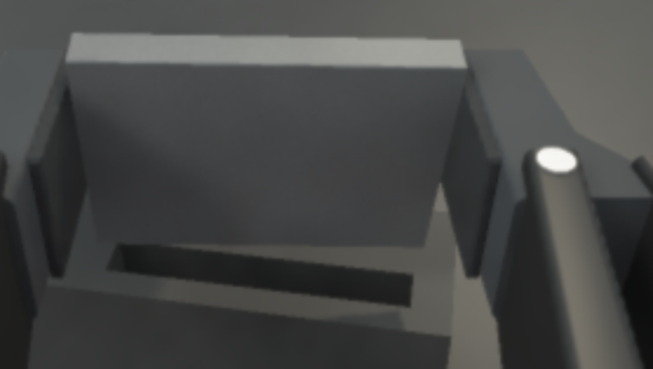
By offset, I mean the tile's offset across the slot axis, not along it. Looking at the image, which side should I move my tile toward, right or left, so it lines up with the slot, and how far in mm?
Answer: Left, 1.5 mm
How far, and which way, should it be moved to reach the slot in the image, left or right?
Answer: 1.5 mm left
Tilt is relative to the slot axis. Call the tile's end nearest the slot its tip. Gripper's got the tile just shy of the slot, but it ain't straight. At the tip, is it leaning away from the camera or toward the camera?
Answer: Away
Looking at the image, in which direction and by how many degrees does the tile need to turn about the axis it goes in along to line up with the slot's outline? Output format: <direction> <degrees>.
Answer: clockwise 12
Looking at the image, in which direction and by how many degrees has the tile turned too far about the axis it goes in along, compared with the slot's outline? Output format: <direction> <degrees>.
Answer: counterclockwise 12
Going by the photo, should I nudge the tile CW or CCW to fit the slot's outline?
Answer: Nudge it 12° CW.
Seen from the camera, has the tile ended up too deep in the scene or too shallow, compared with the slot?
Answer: Too shallow
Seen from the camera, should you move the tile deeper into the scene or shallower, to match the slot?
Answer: Deeper
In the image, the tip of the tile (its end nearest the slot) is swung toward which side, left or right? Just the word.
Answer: left
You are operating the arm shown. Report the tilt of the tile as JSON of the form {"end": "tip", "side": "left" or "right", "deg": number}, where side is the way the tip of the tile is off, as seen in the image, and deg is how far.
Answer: {"end": "tip", "side": "left", "deg": 4}
